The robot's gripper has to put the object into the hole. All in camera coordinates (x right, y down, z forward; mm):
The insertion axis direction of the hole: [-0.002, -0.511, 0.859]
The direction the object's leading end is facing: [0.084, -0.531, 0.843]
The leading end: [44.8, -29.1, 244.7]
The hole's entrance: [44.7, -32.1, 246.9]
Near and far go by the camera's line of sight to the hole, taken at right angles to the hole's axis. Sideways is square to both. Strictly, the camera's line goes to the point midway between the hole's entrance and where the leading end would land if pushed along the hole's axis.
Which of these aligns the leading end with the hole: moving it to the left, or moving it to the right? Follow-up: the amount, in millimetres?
0.5 mm right
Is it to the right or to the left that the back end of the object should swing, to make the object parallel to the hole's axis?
Right
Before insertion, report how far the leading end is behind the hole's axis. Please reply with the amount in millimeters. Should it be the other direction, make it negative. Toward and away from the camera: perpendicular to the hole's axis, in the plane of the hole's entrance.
1.4
